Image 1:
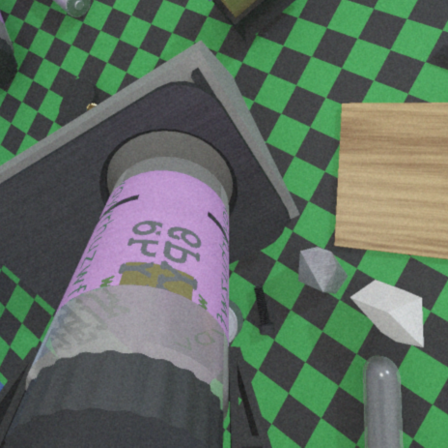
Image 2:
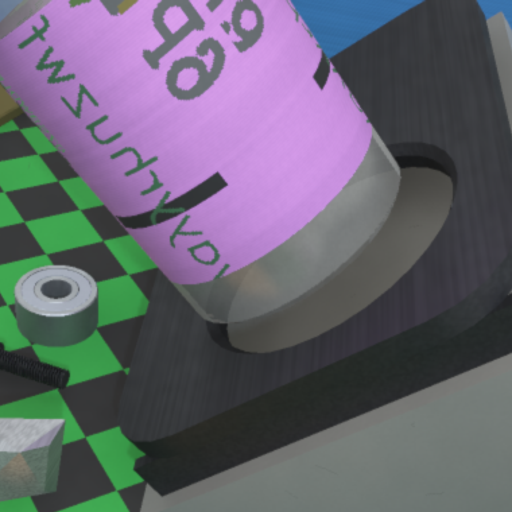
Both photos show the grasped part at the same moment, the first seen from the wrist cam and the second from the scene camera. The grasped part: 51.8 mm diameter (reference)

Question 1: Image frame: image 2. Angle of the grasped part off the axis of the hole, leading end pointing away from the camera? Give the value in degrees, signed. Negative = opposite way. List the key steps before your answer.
Leading end at (297, 241)
50 mm back along its center line: (150, 47)
If it were straight, that would be at (149, 50)
The difference has a component of 2.3 px further from the camera
At about 1.17 px/mm, that's 2.3 / 1.17 = 2.0 mm
Its tail end leans asin(2.0 / 50) = 2° that way, so its leading end points nearer to the camera
=> -2
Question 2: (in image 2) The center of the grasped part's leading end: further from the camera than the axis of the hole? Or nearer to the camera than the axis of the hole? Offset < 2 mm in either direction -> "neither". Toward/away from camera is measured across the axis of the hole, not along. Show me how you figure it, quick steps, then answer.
Image 2: leading end at (297, 241), hole at (323, 242)
Image 1: leading end at (171, 204), hole at (168, 191)
Let g be the gap along the axis, d the offset away from image 2's camera, and s the offset to the right in image 2
s ≈ -4.0 mm
In image 2 it looks 3.5 mm out along the axis: 0.89 g + 0.45 d + 0.01 s = 3.5
In image 1 it looks 5.5 mm out along the axis: 0.56 g + 0.76 d - 0.34 s = 5.5
Solving: g = 1.9 mm, d = 4.0 mm
=> further
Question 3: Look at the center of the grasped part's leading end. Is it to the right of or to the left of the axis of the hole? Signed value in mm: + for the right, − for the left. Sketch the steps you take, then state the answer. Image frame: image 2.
Leading end at (297, 241), hole at (323, 242)
Gap along the axis ≈ 1.9 mm
Pushed straight in, it lands at (302, 247)
Its miss has a component of 19.4 px to the left
Scale that way ≈ 4.79 px/mm
Offset = 19.4 / 4.79 = 4.1 mm
=> -4.1
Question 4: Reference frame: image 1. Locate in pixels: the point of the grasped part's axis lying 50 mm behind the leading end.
(151, 294)
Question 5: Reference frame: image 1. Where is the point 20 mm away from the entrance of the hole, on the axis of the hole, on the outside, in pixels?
(163, 219)
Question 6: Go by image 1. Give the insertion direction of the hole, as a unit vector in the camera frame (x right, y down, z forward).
[0.00, -0.47, 0.88]
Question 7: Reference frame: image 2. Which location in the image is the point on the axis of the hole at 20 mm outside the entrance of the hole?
(268, 171)
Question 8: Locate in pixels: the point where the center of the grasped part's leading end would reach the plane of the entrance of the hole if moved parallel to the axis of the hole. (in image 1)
(171, 202)
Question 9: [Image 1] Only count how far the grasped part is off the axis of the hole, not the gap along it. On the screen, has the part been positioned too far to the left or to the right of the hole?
It has been positioned too far to the right.
